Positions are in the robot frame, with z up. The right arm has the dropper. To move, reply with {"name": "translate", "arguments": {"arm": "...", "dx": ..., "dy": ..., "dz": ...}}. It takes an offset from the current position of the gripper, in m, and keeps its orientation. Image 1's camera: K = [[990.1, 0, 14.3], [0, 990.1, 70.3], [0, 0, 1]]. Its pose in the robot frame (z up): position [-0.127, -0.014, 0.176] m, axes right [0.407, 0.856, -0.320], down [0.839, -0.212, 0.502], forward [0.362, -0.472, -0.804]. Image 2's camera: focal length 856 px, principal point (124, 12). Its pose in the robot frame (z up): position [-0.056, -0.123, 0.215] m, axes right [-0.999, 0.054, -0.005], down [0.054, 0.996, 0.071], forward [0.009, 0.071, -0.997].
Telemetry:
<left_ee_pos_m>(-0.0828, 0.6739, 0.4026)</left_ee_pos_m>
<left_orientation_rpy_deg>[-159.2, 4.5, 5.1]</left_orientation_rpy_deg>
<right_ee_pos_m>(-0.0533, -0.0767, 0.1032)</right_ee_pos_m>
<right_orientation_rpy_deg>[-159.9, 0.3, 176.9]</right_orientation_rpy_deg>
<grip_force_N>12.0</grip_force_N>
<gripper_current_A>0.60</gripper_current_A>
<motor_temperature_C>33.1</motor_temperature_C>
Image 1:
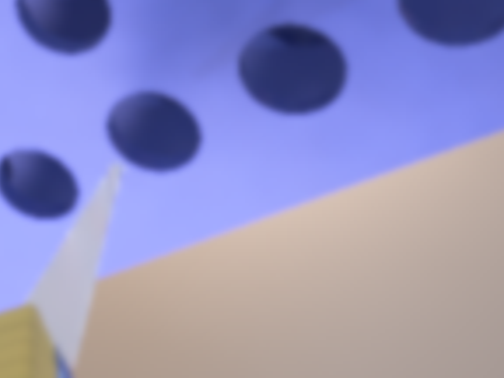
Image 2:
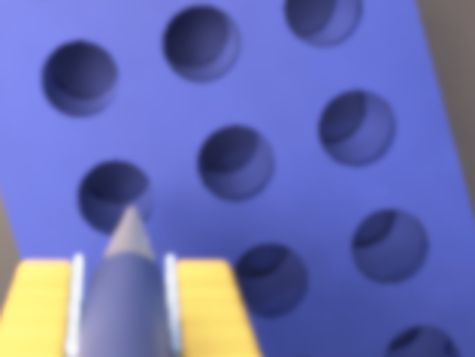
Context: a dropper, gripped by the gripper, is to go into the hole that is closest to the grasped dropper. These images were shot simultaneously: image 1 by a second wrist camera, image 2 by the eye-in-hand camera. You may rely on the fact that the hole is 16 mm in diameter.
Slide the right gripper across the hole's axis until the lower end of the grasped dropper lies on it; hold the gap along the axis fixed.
{"name": "translate", "arguments": {"arm": "right", "dx": 0.0035, "dy": 0.0013, "dz": 0.0000}}
